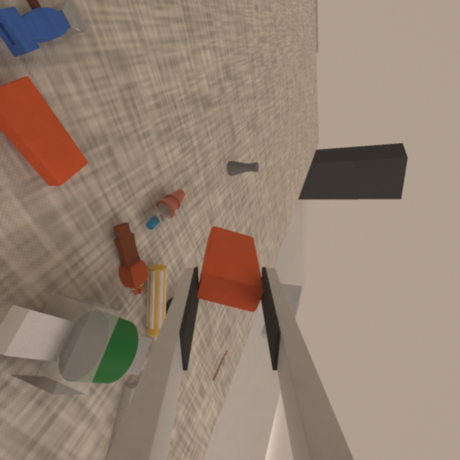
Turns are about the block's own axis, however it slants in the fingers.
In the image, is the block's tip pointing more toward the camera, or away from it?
Away

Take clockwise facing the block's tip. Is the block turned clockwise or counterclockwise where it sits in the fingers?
Counterclockwise

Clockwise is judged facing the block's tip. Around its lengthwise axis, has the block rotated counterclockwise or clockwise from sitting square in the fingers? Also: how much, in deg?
17.0 degrees counterclockwise
